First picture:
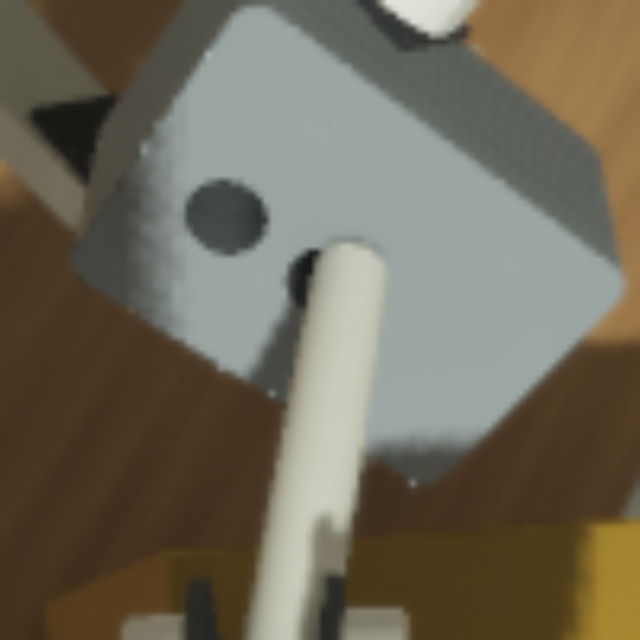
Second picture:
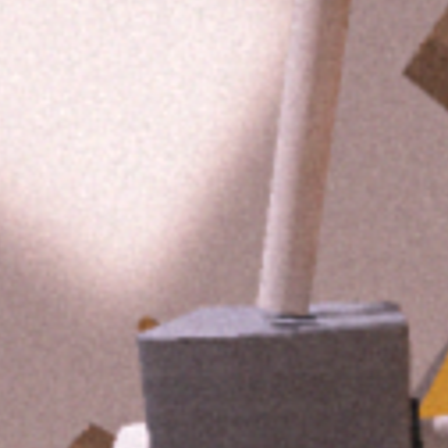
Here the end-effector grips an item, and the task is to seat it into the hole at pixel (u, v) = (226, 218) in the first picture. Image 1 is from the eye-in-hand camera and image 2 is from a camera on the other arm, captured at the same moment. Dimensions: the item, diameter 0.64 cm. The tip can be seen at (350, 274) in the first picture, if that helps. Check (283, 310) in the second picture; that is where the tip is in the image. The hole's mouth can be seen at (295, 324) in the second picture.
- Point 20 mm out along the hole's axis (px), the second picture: (285, 131)
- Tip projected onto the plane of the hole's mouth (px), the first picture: (350, 269)
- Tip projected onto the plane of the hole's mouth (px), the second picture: (283, 316)
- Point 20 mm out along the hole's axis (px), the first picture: (210, 359)
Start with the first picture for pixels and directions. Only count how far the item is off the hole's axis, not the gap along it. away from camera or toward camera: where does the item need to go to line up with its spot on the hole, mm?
toward camera, 3.6 mm
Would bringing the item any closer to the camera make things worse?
No
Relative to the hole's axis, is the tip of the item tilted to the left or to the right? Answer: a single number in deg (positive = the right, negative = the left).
5.3
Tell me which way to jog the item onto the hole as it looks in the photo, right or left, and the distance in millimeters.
Left, 10.6 millimeters
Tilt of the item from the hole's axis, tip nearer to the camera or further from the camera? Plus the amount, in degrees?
Nearer, 9.4 degrees
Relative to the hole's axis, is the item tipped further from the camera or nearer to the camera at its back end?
Further
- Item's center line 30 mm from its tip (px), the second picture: (317, 45)
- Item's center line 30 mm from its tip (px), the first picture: (304, 546)
